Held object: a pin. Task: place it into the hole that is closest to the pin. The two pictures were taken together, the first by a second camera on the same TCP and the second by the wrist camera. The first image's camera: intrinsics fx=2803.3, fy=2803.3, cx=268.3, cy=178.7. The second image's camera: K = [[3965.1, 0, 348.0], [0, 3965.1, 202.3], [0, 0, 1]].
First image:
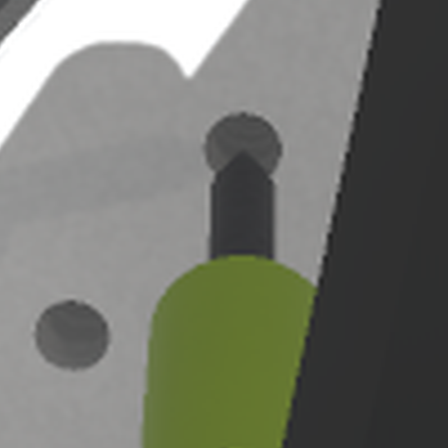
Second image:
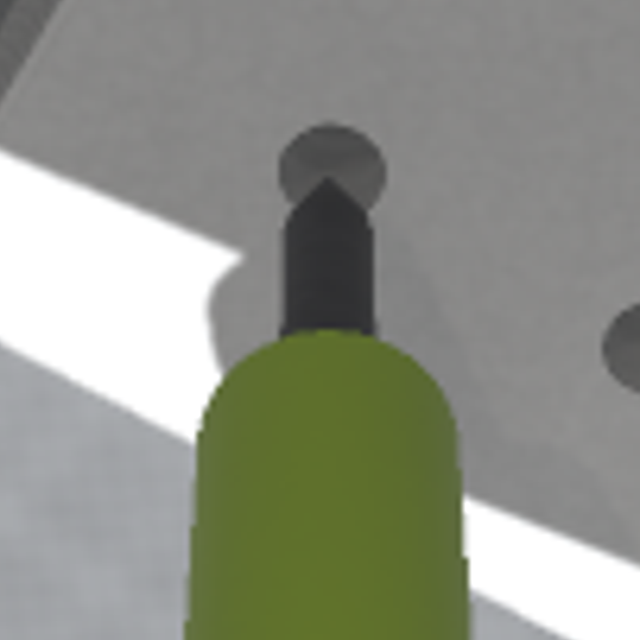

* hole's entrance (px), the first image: (243, 149)
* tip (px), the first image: (243, 153)
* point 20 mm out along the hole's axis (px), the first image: (223, 269)
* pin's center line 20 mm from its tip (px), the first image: (242, 298)
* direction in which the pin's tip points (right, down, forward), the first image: [-0.01, -0.39, 0.92]
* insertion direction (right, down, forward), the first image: [0.04, -0.33, 0.94]
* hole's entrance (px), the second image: (332, 173)
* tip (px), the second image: (327, 183)
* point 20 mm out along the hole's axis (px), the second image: (303, 405)
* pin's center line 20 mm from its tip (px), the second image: (328, 389)
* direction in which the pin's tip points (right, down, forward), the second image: [-0.01, -0.39, 0.92]
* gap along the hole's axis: 1.1 mm
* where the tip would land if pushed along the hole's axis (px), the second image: (329, 172)
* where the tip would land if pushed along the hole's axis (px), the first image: (244, 148)

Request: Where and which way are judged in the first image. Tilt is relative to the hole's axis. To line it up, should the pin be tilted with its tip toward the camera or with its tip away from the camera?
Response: Tilt it 3° with its tip away from the camera.

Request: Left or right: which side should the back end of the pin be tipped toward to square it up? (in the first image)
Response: Left

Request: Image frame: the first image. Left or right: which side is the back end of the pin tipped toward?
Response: Right
